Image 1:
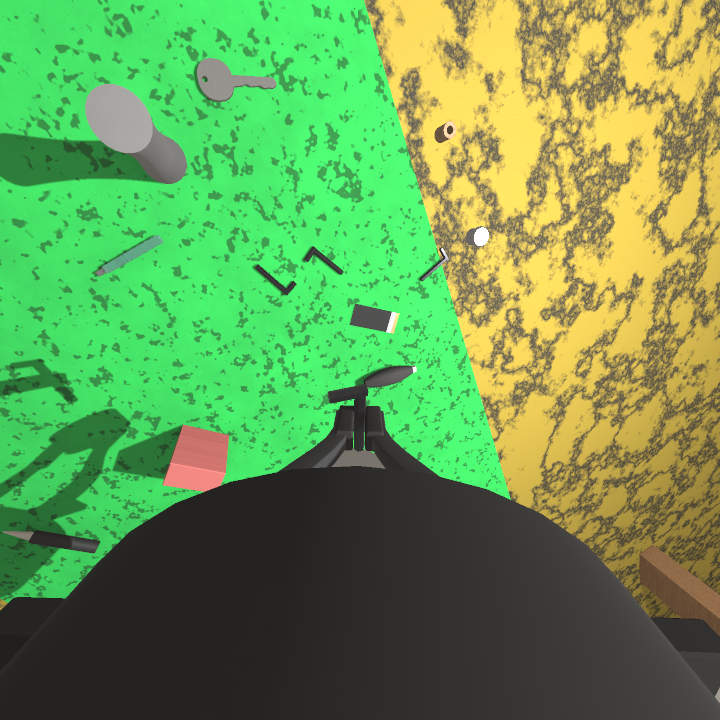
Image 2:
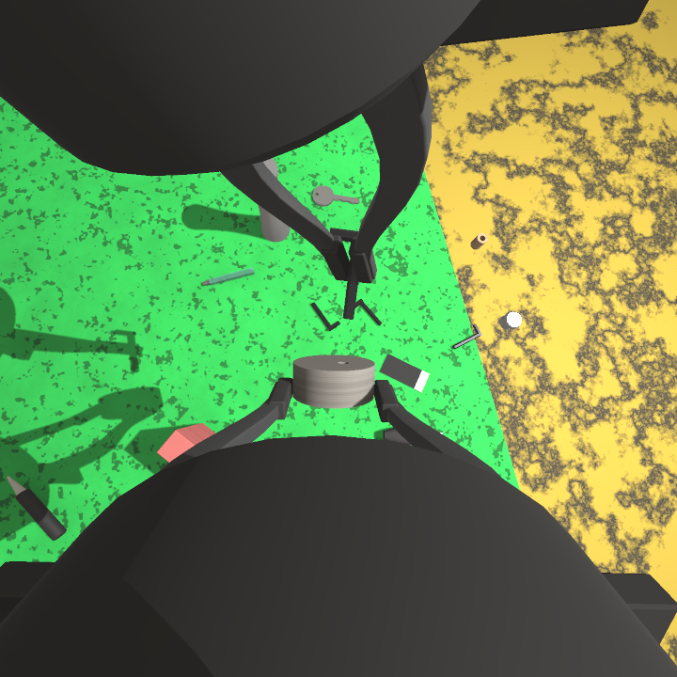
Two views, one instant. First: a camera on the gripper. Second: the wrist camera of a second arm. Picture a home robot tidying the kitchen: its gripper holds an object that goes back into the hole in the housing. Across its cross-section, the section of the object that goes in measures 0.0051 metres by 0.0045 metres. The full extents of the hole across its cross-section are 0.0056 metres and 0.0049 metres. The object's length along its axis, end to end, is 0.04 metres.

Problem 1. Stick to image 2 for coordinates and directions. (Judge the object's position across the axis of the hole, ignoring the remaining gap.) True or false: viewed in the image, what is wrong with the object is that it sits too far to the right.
True

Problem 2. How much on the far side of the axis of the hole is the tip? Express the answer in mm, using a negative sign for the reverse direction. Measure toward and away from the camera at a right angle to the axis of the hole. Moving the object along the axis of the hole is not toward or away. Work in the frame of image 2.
5

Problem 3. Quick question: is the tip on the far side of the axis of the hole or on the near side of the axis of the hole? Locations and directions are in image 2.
far side

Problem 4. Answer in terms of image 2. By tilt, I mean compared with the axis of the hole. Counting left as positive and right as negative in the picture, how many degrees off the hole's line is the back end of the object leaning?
-6°

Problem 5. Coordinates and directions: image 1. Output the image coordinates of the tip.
(359, 447)

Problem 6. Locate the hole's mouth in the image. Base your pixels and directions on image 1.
(361, 480)

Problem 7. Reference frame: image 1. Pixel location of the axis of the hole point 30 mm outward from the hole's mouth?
(356, 444)

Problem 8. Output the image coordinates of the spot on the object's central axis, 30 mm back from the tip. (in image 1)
(360, 403)

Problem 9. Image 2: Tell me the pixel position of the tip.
(348, 319)

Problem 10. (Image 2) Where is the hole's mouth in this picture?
(343, 362)

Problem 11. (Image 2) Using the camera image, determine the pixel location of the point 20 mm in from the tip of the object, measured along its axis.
(353, 275)

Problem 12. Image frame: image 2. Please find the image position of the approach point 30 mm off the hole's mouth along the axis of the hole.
(345, 297)

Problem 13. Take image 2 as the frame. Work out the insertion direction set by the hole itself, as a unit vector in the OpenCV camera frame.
[-0.02, 0.99, 0.15]

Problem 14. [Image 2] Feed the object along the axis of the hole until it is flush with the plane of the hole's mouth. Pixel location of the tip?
(347, 360)

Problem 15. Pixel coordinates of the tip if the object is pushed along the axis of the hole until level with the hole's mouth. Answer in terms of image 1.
(362, 470)

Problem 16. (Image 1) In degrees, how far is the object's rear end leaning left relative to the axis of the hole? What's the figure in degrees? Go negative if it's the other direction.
-6

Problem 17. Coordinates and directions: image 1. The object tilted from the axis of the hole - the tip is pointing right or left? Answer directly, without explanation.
left

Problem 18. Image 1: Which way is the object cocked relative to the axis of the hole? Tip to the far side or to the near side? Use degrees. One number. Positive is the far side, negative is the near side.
-1
